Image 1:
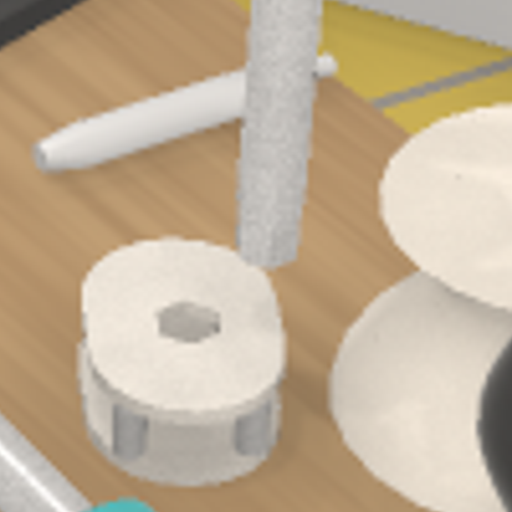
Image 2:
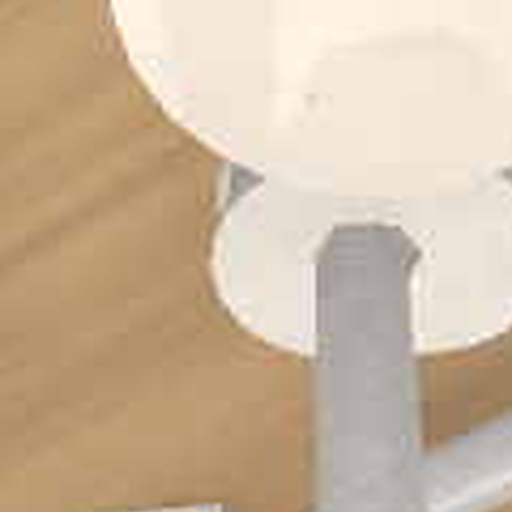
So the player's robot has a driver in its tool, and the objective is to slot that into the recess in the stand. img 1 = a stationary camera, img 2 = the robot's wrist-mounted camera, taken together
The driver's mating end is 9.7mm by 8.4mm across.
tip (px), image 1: x=266, y=251
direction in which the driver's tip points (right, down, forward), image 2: [0.00, -0.52, 0.86]
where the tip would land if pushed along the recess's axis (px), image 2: x=359, y=182
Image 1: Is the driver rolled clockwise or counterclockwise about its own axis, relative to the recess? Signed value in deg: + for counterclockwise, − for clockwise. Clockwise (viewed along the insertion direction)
-2.2
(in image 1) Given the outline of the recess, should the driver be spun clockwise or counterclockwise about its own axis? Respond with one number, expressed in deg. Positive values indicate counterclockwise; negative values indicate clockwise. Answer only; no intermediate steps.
2.2
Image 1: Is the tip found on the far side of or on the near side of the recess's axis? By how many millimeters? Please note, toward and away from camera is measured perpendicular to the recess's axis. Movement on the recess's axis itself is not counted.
far side, 3 mm
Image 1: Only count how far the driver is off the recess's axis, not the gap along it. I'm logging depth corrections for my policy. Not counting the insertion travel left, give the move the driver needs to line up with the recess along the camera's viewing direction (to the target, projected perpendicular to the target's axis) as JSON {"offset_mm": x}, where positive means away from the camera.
{"offset_mm": -3}
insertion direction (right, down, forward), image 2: [0.02, -0.52, 0.85]
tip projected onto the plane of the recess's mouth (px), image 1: x=261, y=313
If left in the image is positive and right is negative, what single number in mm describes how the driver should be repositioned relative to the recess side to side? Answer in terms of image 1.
+11 mm
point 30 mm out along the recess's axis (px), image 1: x=198, y=160
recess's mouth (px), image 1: x=187, y=322
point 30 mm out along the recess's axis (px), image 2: x=384, y=451
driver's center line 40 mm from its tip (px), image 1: x=284, y=32
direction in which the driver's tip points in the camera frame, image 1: [0.01, 0.80, 0.60]
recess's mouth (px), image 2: x=379, y=257
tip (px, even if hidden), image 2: x=360, y=251
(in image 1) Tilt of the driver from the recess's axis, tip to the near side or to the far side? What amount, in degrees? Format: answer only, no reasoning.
far side, 1.2°
